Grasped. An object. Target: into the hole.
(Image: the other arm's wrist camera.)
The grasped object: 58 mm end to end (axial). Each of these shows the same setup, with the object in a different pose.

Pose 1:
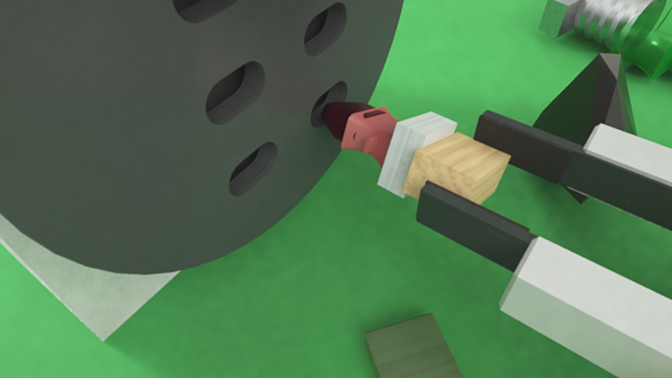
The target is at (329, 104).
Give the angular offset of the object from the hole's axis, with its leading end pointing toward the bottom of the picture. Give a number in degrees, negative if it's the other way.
-1
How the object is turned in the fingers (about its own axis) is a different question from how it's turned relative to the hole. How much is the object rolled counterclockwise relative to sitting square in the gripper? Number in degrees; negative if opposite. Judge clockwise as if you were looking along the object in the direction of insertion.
-25
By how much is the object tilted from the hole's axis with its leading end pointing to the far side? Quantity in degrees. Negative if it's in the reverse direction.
2
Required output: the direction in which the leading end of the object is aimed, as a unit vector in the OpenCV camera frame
[-0.78, -0.45, 0.43]

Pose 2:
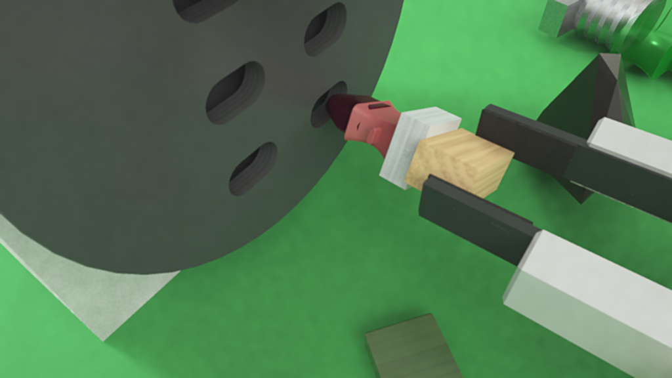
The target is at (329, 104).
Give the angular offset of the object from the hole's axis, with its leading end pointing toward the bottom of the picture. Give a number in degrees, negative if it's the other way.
-2
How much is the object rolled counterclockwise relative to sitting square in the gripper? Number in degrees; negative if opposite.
-27
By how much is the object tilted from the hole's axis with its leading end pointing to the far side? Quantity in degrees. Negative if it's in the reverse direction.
3
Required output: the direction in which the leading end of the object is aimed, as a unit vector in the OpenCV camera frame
[-0.76, -0.47, 0.45]

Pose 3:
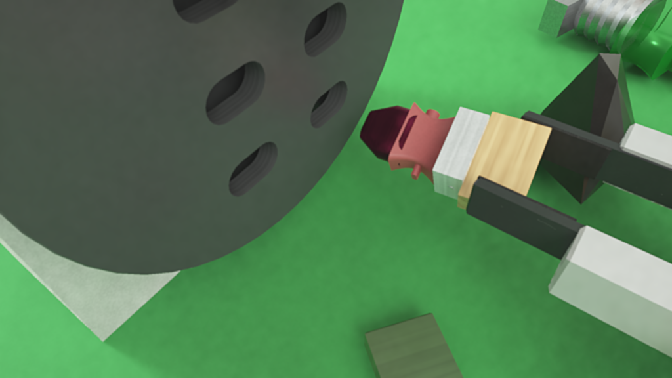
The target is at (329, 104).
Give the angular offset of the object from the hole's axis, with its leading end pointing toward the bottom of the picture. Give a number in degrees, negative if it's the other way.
6
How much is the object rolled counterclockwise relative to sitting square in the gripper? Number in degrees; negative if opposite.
25
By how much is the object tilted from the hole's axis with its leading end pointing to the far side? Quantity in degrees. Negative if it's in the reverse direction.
-5
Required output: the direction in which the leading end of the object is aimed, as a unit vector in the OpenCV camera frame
[-0.88, -0.34, 0.34]

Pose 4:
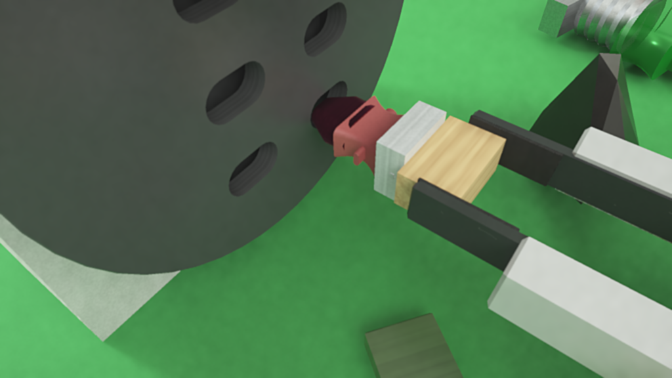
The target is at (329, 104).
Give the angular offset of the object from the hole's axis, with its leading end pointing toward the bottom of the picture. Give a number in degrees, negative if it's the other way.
-1
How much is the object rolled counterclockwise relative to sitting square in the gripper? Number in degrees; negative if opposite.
0
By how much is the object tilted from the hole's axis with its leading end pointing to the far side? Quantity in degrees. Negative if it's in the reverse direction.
1
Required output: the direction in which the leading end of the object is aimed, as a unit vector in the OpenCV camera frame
[-0.79, -0.45, 0.42]

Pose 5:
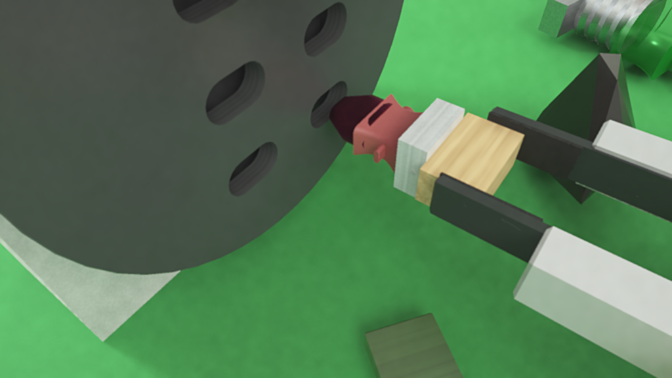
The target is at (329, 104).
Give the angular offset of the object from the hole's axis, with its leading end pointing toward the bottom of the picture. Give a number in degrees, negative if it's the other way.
0
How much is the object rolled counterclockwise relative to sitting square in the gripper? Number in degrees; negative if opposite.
0
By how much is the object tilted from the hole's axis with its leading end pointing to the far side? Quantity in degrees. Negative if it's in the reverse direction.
0
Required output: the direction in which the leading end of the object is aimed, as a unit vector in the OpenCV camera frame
[-0.80, -0.43, 0.41]

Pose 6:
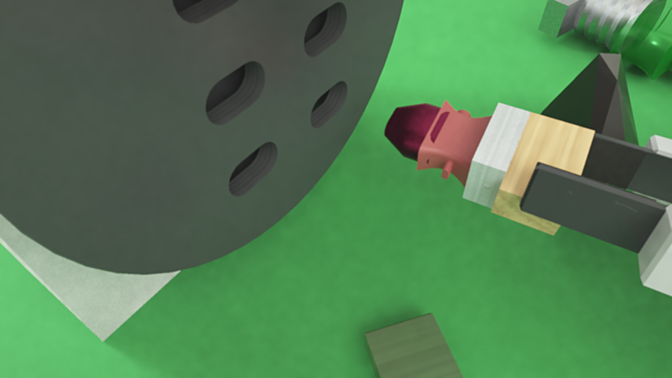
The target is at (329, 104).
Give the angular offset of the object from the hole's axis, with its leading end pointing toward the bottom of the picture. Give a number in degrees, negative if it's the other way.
5
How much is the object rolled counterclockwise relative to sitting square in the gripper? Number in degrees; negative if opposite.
29
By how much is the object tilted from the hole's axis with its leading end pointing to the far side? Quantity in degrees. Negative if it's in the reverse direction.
-6
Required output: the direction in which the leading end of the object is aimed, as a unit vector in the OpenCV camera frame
[-0.88, -0.35, 0.32]

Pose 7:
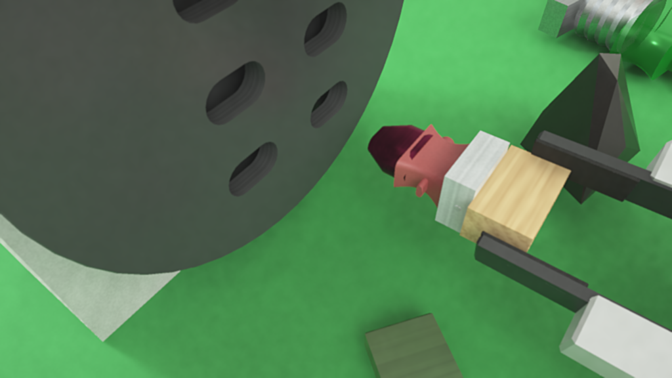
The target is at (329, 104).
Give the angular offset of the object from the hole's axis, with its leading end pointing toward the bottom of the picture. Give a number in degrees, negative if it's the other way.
0
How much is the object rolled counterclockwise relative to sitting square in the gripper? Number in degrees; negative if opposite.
-18
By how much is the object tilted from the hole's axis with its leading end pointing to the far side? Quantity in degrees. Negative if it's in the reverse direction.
0
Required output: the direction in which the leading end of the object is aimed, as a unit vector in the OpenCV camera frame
[-0.80, -0.43, 0.41]

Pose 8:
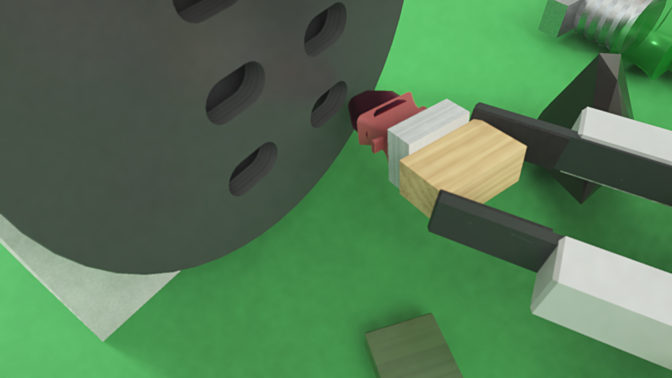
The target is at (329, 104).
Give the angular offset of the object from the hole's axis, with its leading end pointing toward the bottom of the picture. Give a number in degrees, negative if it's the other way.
-9
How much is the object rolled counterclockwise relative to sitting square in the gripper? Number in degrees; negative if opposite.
-3
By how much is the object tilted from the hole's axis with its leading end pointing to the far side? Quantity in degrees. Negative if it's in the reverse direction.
18
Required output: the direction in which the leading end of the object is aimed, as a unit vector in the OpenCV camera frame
[-0.56, -0.53, 0.63]
